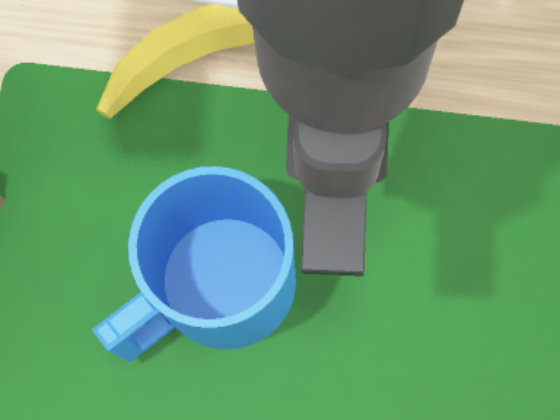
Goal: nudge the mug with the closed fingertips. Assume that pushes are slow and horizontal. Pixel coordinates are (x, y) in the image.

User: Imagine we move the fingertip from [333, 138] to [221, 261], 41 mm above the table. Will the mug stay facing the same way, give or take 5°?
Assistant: Yes.
